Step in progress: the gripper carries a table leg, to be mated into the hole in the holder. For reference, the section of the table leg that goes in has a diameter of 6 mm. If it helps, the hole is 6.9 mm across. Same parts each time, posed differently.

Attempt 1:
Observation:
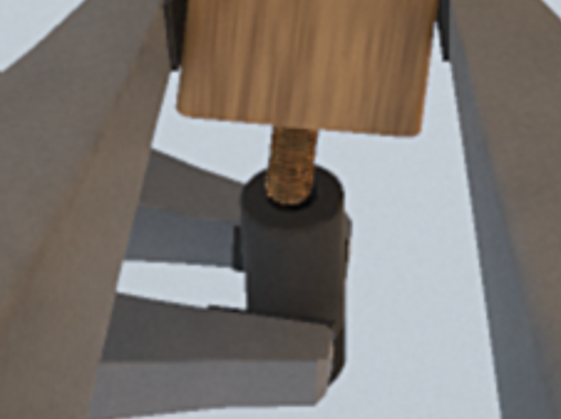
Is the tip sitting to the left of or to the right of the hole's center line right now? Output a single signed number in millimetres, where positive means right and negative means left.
-0.5
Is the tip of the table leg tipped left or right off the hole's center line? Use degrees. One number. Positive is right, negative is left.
-7.4
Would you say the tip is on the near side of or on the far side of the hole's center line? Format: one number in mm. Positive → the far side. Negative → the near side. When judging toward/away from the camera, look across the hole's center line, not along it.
-2.1

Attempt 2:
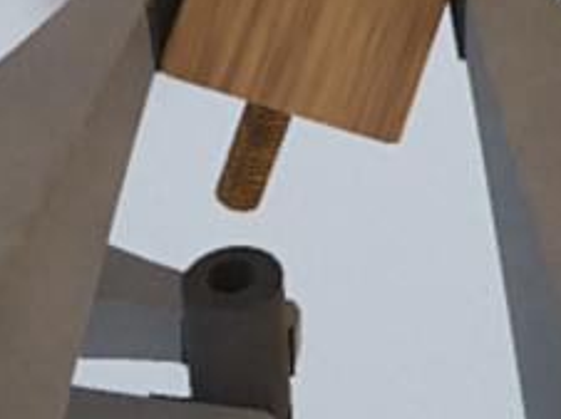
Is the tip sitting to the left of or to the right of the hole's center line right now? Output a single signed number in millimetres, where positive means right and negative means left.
1.4
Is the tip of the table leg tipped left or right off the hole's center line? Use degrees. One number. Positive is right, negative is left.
-21.2
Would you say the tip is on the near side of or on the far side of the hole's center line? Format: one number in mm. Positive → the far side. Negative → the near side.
-7.2

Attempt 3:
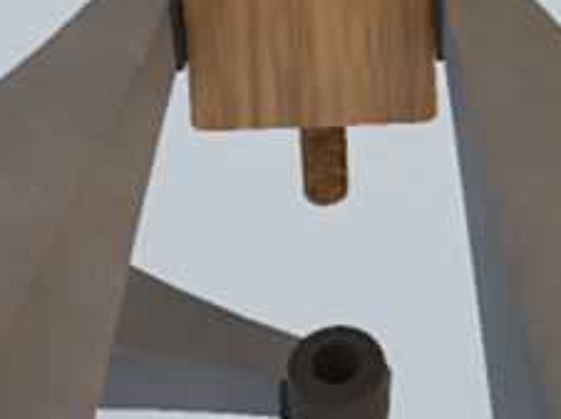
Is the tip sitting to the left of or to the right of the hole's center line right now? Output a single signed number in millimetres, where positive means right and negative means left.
0.0
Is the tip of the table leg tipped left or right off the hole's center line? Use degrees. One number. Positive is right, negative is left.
0.0
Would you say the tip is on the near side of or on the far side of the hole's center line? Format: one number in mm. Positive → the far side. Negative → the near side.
0.0

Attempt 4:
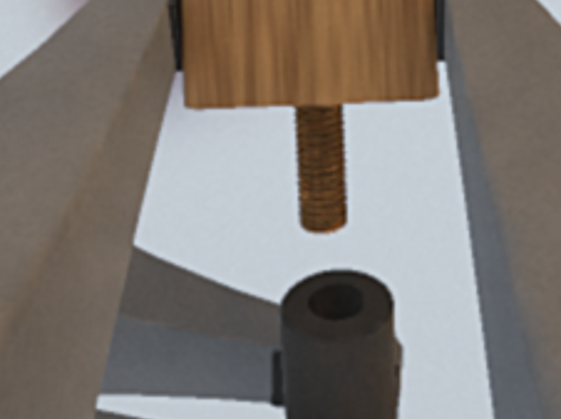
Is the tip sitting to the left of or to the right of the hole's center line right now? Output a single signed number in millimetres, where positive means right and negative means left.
-1.2
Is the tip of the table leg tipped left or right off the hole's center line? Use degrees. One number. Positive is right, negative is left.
0.0
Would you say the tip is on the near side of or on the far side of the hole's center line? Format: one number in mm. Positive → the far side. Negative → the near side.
2.1

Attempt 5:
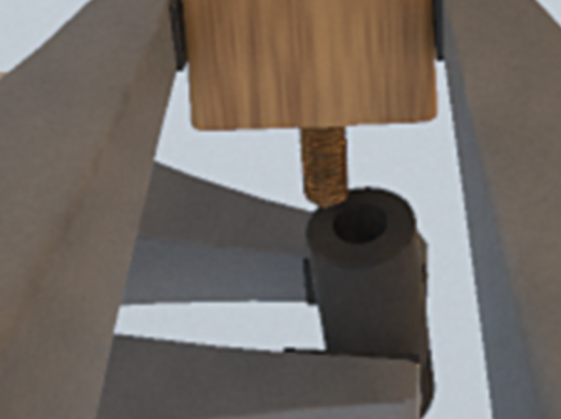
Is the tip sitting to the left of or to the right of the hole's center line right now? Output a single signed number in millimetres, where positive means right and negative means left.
-3.6
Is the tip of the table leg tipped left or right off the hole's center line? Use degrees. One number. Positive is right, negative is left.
-4.4
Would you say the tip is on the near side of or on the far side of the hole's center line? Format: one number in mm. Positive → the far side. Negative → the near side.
5.8
